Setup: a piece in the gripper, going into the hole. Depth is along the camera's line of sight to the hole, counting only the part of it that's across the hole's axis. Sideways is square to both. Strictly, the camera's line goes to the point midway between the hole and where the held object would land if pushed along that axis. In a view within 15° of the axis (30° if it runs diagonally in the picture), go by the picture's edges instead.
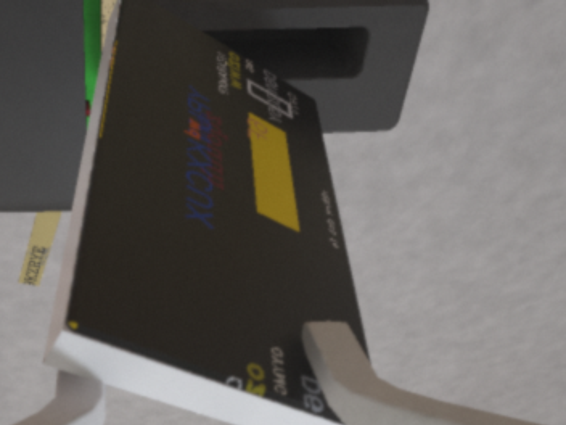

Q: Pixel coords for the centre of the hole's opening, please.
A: [257, 55]

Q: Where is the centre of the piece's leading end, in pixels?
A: [217, 63]

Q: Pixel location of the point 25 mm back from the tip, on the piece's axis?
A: [219, 112]

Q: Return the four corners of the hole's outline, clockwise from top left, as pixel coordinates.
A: [145, 32], [371, 26], [360, 76], [147, 83]

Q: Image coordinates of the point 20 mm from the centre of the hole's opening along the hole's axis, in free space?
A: [271, 80]

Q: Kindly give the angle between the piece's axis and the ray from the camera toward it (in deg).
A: 26

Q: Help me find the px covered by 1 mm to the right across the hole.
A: 3.7

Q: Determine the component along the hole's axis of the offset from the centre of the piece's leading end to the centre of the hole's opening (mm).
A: 7.3

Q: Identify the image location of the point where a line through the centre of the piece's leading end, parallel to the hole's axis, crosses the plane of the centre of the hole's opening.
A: [214, 54]

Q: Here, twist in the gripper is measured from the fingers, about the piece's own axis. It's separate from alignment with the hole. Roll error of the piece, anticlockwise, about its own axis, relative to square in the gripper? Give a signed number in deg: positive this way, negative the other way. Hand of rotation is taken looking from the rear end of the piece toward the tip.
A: -28

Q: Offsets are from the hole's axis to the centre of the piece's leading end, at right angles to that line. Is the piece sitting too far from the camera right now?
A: No

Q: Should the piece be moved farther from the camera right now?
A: Yes

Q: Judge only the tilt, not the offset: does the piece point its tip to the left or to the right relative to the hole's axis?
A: Right

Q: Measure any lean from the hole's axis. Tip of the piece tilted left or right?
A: Right

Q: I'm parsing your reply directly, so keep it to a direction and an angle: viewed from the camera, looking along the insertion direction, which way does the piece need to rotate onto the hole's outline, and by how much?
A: counterclockwise 28°

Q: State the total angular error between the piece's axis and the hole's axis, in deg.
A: 11
